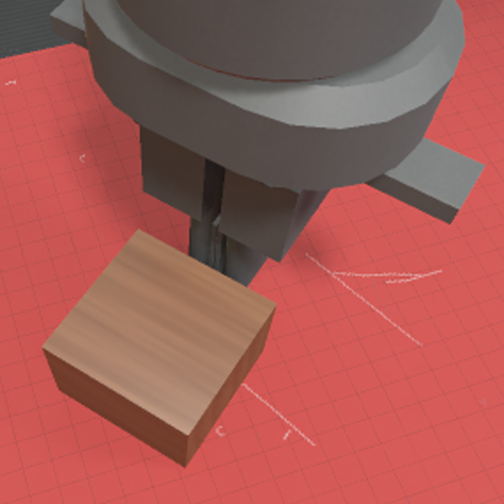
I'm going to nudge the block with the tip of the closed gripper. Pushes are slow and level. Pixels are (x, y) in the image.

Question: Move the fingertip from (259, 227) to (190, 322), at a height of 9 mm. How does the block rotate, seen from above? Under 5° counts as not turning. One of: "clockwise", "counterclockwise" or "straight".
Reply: straight
